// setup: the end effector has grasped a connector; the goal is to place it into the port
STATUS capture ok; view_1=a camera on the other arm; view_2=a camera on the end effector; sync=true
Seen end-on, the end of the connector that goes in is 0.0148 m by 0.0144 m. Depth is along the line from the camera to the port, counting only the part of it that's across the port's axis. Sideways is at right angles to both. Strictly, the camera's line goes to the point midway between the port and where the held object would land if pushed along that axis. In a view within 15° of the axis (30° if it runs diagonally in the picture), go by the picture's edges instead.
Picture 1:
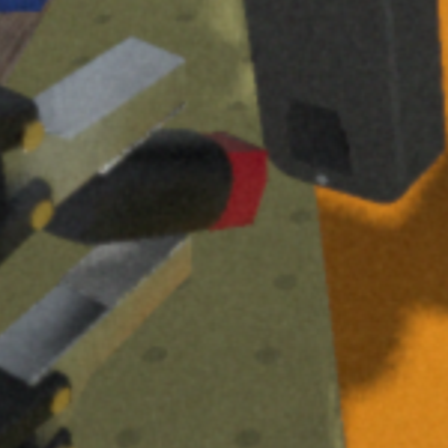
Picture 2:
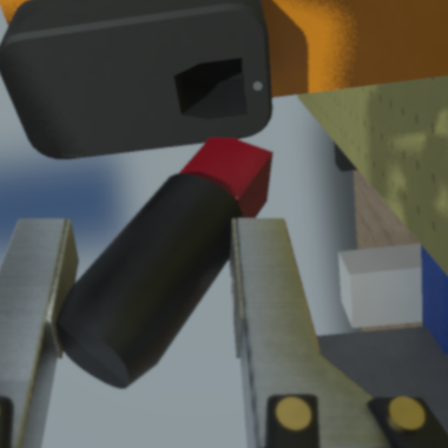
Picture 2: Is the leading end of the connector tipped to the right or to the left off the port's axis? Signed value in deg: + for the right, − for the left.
31

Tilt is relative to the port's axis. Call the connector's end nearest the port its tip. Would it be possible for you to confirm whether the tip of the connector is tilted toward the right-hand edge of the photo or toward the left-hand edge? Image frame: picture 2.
It is tilted toward the right-hand edge.

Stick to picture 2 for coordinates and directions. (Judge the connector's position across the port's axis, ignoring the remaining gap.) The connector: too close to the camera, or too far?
Too far

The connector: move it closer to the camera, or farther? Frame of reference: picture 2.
Closer

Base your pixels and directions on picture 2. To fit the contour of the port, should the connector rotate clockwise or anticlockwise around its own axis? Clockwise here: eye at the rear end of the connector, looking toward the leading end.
Anticlockwise

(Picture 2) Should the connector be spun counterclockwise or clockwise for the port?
Counterclockwise
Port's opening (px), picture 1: (317,136)
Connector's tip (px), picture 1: (235,176)
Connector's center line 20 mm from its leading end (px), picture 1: (177,180)
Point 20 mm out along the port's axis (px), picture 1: (259,190)
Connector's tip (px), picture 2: (239,165)
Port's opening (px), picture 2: (211,91)
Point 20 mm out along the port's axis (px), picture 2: (214,147)
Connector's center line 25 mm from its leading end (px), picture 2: (180,241)
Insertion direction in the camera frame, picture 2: [-0.01, -0.69, 0.72]
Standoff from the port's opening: 13.1 mm
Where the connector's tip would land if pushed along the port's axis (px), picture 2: (235,129)
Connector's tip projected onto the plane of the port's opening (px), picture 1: (273,142)

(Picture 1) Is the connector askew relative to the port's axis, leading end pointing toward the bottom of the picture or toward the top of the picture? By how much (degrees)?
19 degrees down

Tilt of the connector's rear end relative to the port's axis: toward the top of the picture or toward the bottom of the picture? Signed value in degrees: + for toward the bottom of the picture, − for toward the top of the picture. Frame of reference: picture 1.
-19
